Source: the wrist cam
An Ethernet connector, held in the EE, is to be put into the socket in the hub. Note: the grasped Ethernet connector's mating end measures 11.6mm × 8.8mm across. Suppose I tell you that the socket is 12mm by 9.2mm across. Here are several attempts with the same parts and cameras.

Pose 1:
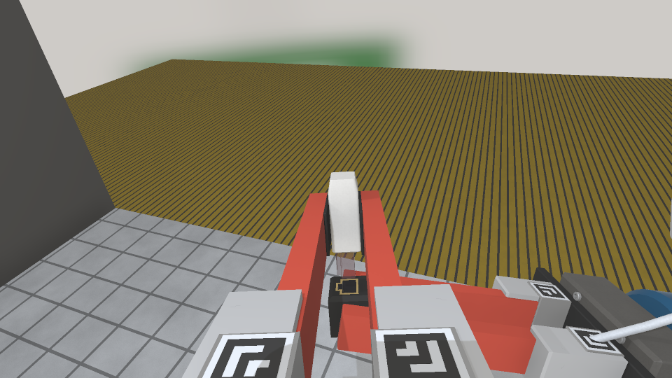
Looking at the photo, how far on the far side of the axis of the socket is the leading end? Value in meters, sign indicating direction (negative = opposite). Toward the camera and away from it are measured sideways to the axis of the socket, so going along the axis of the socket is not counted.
0.0000

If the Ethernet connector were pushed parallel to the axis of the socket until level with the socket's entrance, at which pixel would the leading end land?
(349, 286)

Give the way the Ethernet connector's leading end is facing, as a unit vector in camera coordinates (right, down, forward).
[0.06, 0.96, 0.29]

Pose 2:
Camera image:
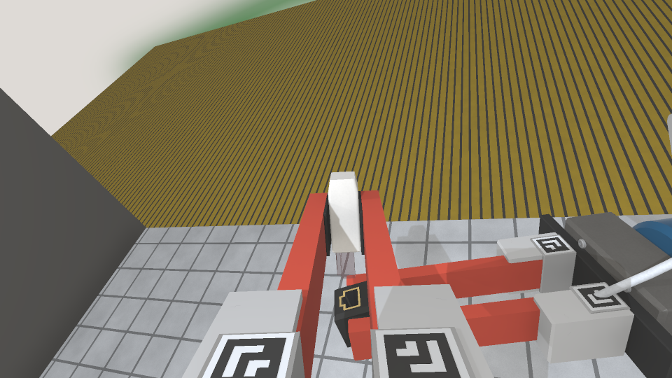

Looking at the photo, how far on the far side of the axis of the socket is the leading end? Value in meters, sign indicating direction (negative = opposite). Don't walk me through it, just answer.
-0.0018

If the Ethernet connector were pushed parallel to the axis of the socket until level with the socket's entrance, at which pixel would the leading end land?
(359, 297)

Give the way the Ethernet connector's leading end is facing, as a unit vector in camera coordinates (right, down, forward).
[0.06, 0.96, 0.29]

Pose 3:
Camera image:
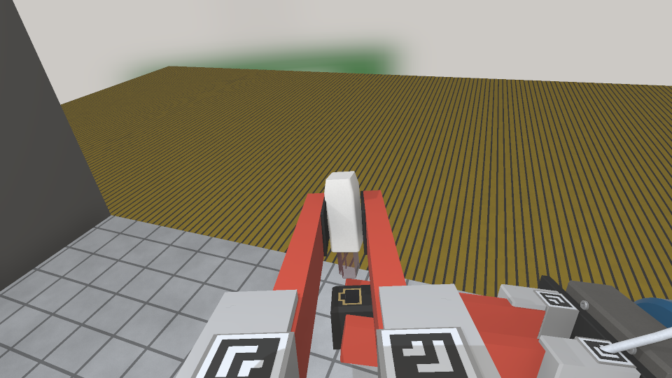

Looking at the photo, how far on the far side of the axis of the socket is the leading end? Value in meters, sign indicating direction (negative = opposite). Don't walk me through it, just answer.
0.0056

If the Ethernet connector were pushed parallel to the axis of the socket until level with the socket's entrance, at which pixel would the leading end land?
(352, 290)

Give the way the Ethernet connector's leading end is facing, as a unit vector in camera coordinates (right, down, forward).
[0.11, 0.95, 0.28]

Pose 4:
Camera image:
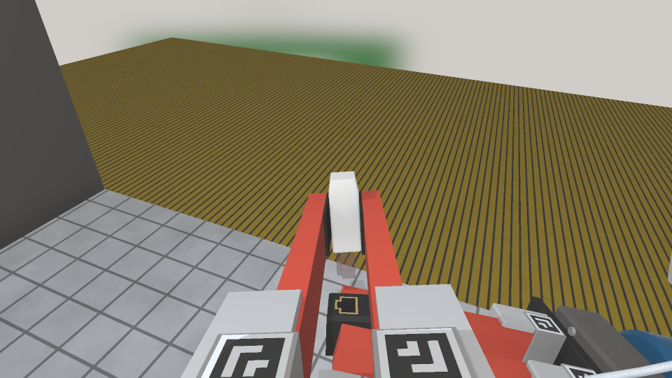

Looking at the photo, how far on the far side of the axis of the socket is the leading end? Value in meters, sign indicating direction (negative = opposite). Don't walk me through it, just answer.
0.0054

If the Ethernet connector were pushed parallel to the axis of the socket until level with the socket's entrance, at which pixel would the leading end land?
(347, 298)

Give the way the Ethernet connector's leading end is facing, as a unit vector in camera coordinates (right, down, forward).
[0.06, 0.96, 0.29]

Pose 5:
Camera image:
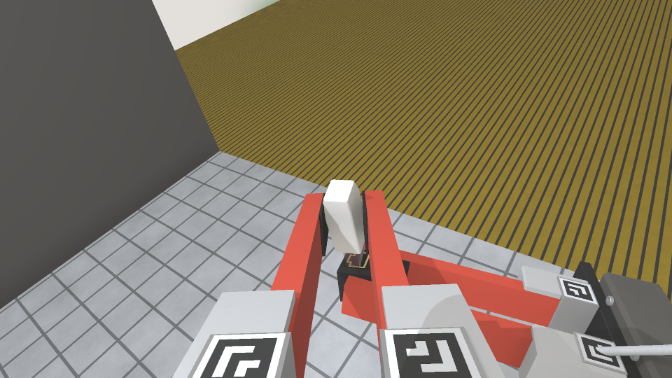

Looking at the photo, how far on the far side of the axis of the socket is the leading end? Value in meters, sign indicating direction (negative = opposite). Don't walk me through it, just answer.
-0.0045

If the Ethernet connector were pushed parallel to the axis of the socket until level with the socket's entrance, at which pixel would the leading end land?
(356, 264)

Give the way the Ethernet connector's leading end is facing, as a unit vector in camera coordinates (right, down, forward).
[0.19, 0.72, 0.67]

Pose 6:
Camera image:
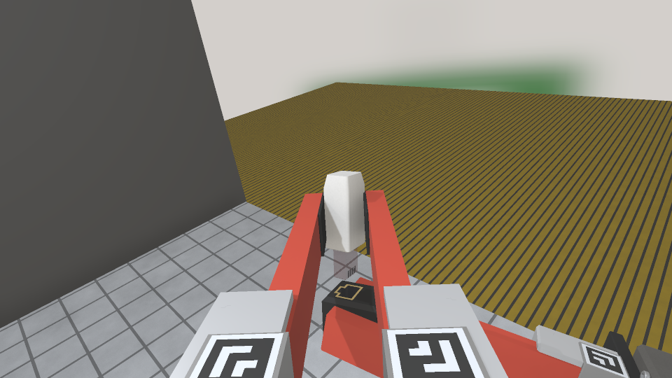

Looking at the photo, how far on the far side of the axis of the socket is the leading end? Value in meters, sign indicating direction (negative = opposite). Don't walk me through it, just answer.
-0.0004

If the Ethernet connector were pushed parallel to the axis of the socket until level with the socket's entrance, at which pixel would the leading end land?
(346, 292)

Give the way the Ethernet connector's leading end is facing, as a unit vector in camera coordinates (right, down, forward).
[0.02, 0.98, 0.20]

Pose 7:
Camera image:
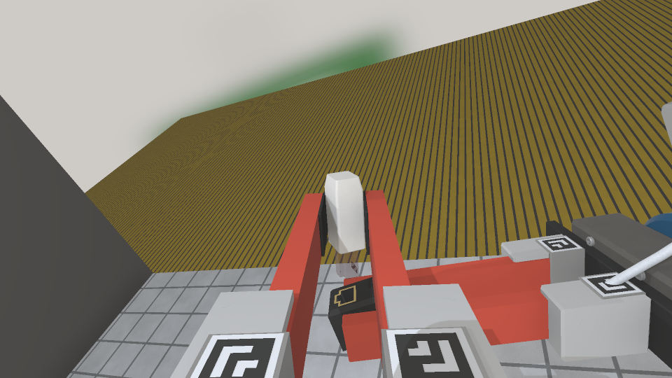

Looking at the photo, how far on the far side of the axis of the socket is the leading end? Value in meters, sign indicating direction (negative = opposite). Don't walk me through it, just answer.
0.0032

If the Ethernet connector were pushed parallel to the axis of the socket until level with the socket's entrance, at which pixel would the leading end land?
(354, 288)

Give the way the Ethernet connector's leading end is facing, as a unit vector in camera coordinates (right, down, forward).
[0.06, 0.96, 0.29]

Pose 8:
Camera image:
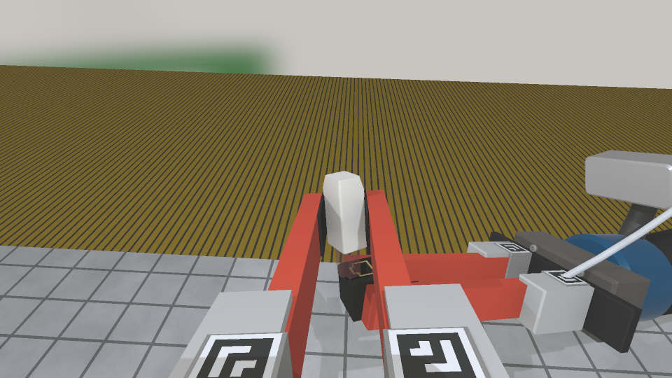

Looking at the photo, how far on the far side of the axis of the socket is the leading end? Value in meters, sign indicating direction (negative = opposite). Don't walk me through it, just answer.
-0.0043

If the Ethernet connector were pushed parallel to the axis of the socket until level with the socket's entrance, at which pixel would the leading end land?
(349, 273)

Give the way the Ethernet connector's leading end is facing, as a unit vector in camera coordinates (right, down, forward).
[0.08, 0.95, 0.29]
